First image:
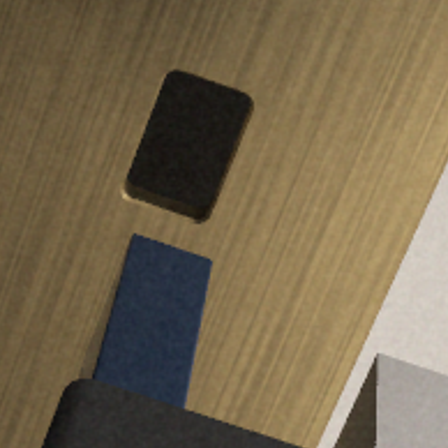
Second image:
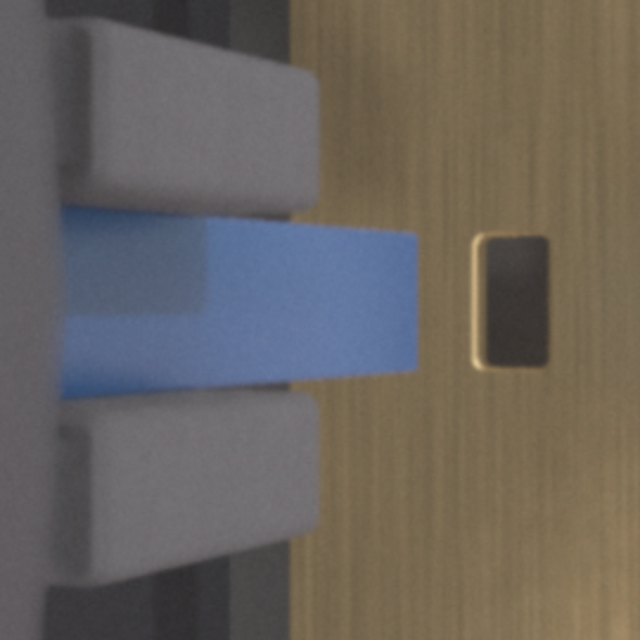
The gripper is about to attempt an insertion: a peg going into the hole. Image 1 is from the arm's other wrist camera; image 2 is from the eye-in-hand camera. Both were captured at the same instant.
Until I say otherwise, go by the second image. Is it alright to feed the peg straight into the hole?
Yes. It's lined up and straight, so push it straight in.
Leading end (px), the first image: [148, 308]
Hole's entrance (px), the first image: [186, 147]
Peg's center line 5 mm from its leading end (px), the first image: [136, 356]
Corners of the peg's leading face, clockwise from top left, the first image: [132, 230], [214, 258], [162, 384], [83, 358]
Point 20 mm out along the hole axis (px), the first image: [149, 302]
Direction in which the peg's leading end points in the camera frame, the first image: [0.00, -0.38, 0.92]
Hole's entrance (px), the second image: [511, 301]
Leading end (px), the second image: [385, 302]
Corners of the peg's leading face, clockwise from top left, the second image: [352, 233], [418, 233], [418, 371], [352, 370]
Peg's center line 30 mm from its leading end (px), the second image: [98, 302]
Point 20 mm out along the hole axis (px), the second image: [390, 302]
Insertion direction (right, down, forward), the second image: [0.29, 0.00, 0.96]
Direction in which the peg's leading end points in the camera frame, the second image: [0.30, 0.00, 0.96]
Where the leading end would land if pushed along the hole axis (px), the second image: [511, 301]
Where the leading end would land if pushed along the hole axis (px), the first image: [186, 147]
